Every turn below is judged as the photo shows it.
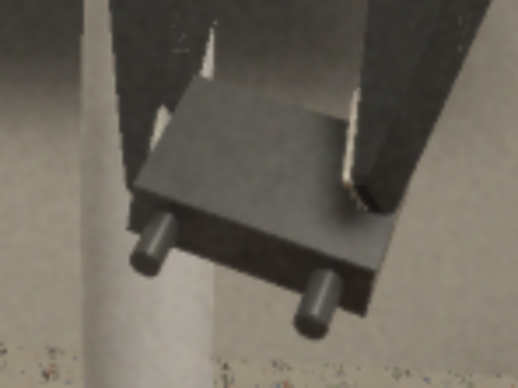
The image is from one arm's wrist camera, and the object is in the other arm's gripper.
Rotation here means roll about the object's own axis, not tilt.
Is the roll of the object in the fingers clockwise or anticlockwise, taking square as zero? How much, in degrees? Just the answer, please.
28 deg clockwise
